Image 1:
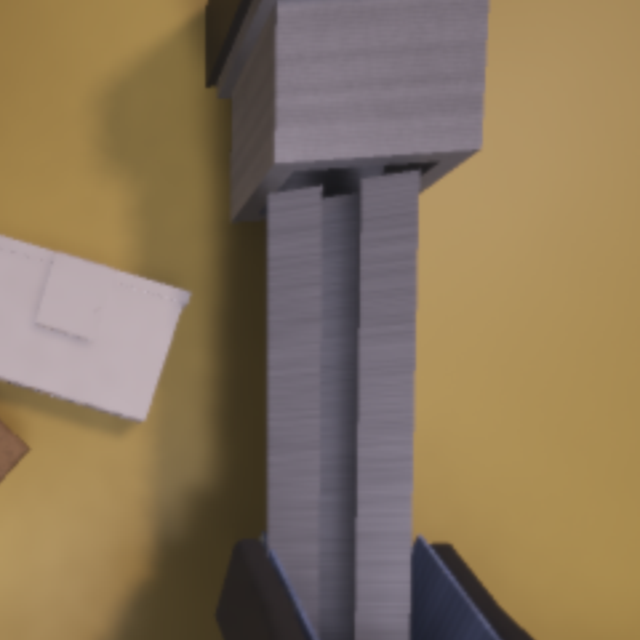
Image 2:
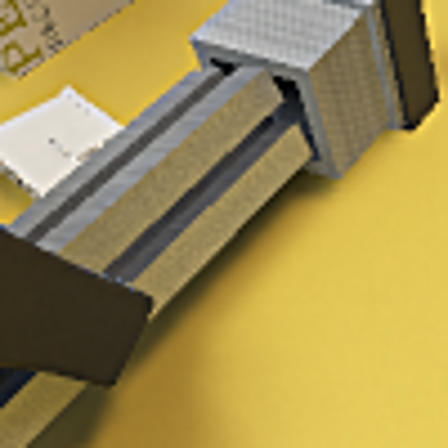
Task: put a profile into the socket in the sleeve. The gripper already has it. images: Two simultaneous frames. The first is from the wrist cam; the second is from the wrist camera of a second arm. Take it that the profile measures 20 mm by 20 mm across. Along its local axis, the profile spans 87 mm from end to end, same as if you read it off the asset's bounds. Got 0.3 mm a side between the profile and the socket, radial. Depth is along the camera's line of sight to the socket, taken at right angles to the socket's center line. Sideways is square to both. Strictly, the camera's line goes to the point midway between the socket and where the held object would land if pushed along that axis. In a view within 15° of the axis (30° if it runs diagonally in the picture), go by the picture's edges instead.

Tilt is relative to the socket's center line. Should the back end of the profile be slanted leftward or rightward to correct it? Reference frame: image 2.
It should be slanted rightward.
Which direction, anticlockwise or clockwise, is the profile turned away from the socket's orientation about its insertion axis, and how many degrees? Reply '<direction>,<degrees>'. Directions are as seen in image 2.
anticlockwise,16
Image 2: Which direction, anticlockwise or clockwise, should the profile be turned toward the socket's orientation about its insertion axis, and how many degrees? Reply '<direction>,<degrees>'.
clockwise,16
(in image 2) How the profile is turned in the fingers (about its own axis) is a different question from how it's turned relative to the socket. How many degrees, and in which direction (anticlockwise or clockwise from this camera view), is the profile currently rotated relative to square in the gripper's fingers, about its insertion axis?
22°, anticlockwise
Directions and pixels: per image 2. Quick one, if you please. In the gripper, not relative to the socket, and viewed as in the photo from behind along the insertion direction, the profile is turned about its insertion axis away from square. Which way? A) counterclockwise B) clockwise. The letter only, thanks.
A
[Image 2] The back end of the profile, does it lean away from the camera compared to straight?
No
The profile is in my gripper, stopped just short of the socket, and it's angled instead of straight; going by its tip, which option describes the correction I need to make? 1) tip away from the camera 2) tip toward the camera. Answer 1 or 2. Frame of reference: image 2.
2
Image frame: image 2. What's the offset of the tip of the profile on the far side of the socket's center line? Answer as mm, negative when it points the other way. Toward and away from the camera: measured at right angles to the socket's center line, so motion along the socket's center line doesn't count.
0
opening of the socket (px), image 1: (341, 190)
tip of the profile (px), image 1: (338, 205)
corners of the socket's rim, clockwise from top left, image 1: (293, 170), (441, 161), (382, 206), (257, 214)
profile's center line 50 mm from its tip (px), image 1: (334, 527)
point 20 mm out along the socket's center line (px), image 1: (338, 322)
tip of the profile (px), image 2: (253, 111)
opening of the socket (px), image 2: (267, 111)
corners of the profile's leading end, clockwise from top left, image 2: (193, 68), (266, 66), (312, 153), (242, 152)
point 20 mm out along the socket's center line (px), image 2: (209, 170)
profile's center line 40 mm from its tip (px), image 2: (124, 231)
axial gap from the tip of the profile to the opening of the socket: 3 mm
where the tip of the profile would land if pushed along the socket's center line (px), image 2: (261, 104)
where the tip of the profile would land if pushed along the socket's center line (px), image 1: (338, 187)
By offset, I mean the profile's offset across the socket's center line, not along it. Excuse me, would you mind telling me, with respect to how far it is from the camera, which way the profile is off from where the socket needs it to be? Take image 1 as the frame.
Too near the camera
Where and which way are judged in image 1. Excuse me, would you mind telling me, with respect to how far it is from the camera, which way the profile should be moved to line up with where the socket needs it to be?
Farther from the camera
